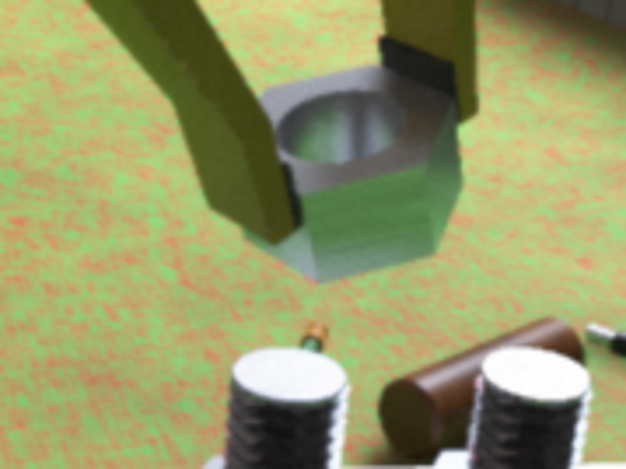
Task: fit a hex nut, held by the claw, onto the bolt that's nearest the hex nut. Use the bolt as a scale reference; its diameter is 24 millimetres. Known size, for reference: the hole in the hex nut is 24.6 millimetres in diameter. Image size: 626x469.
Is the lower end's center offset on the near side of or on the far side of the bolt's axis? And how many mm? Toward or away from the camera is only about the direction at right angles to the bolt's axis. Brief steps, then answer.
Lower end at x=354, y=213, bolt at x=289, y=373
Gap along the axis ≈ 32.9 mm
Pushed straight on, it lands at x=338, y=365
Its miss has a component of 13.3 px to the far side
Scale that way ≈ 2.2 px/mm
Offset = 13.3 / 2.2 = 6.0 mm
Answer: far side, 6.0 mm

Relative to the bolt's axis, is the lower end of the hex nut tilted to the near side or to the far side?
far side
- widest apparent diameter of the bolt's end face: 109 px
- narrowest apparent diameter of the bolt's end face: 49 px
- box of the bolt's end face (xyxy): [234, 349, 343, 399]
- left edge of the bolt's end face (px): x=235, y=368
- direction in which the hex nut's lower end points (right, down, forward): [0.12, 0.79, 0.60]
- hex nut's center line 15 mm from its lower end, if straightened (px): x=362, y=139
